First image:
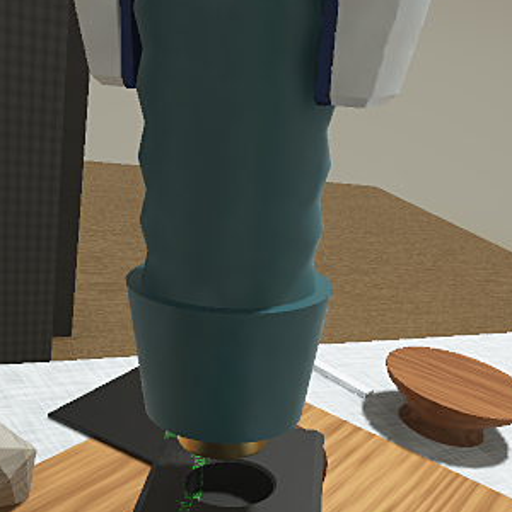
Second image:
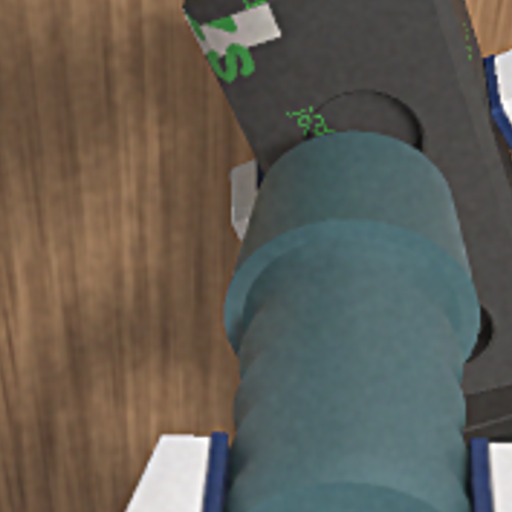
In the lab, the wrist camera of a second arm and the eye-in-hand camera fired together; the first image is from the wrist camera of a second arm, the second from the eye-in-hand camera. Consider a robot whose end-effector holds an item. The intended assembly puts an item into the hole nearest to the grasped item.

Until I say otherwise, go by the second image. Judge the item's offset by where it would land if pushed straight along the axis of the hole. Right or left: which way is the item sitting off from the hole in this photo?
left

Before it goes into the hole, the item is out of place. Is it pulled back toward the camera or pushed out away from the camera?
Pushed out

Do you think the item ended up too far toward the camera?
No

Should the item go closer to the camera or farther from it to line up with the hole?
Closer
